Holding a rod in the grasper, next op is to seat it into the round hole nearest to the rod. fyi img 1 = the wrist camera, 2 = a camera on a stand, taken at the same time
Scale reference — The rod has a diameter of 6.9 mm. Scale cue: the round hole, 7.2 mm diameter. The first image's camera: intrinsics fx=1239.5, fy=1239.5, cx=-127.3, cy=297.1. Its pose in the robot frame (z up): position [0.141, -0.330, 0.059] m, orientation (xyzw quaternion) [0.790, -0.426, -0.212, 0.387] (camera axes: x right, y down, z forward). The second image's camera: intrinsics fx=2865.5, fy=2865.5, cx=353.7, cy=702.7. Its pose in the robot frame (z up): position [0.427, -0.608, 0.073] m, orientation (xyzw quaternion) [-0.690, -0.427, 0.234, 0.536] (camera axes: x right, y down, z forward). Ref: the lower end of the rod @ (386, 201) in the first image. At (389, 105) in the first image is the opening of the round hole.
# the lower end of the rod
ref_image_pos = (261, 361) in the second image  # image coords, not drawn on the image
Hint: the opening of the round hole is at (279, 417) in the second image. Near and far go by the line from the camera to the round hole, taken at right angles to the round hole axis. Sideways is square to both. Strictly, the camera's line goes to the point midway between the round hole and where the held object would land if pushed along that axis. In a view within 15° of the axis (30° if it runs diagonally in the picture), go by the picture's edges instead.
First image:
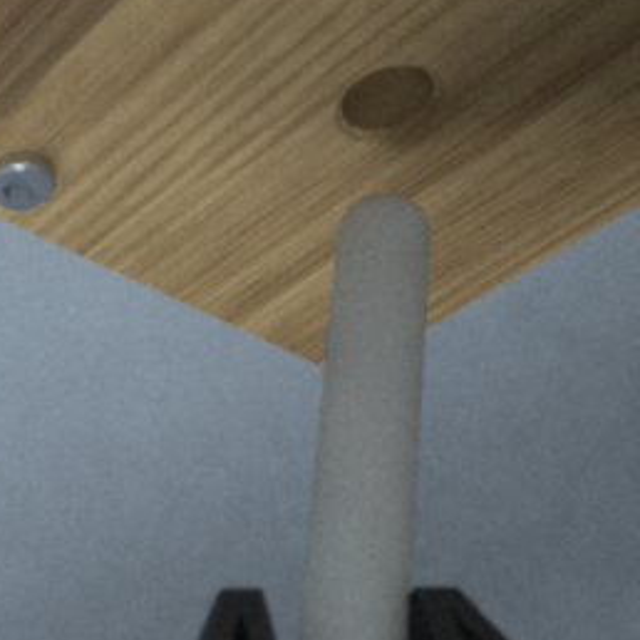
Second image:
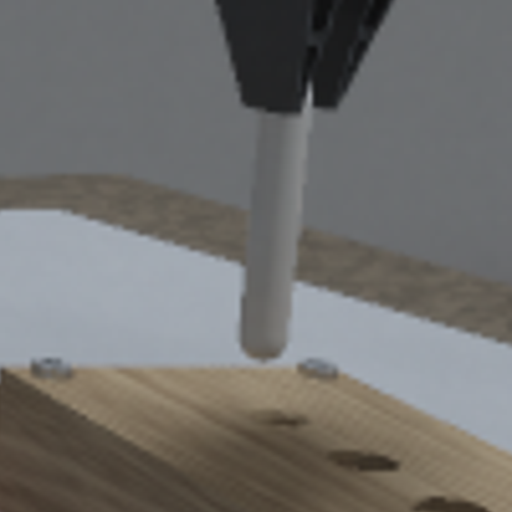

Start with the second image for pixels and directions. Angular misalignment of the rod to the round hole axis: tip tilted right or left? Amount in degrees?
Right, 2°

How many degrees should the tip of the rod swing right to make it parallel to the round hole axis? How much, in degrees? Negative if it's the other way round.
-2

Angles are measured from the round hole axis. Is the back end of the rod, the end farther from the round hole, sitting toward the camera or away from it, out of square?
Away from it

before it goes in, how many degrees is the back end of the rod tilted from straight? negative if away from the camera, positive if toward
-17°

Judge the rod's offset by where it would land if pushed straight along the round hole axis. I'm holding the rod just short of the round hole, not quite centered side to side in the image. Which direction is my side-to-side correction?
Rightward.

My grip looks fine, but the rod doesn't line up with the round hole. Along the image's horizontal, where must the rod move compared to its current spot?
To the right of it.

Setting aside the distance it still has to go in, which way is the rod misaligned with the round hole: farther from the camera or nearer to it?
Farther

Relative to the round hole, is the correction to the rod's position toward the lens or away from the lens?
Toward the lens
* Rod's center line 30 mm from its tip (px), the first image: (358, 550)
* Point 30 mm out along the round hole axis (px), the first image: (501, 417)
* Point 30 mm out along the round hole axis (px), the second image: (308, 198)
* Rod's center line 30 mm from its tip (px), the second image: (282, 140)
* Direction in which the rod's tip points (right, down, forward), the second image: [-0.10, 1.00, 0.03]
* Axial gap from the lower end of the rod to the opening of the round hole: 7 mm
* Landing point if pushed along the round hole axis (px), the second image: (254, 410)
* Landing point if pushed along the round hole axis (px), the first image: (366, 140)
